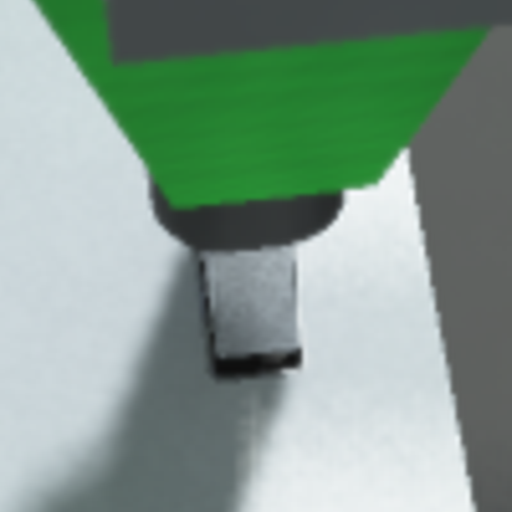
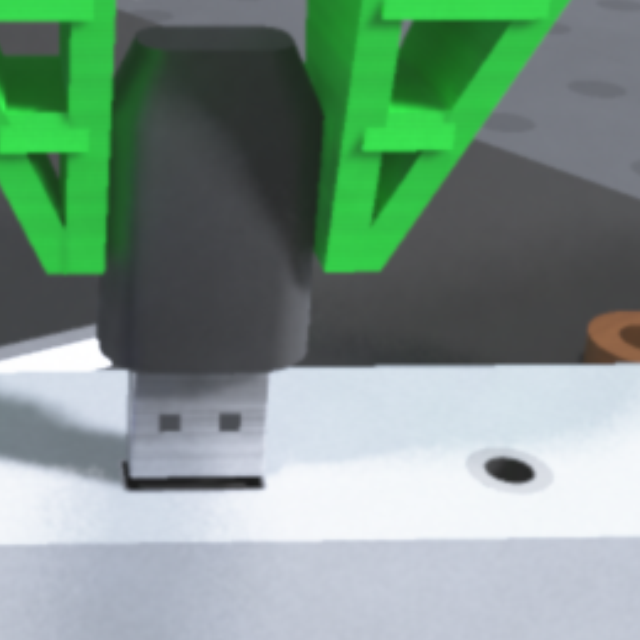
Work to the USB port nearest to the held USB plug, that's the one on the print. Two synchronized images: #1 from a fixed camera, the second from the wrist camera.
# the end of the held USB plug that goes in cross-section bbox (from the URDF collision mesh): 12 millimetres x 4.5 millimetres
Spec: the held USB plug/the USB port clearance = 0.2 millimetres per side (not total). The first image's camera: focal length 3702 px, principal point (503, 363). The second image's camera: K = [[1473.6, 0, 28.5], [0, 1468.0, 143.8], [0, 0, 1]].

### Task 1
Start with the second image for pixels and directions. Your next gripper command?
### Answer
It's lined up and straight, so guide it straight in.
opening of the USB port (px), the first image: (246, 286)
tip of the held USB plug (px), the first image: (246, 271)
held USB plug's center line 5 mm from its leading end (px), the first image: (242, 213)
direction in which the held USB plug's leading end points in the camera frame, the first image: [-0.02, 0.62, 0.79]
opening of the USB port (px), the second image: (191, 474)
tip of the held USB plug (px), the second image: (193, 464)
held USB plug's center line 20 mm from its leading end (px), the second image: (203, 264)
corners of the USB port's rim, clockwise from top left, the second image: (121, 460), (254, 458), (264, 488), (125, 490)
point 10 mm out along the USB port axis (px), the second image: (196, 377)
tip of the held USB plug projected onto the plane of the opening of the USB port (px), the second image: (193, 474)
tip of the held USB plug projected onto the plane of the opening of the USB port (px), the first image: (246, 283)
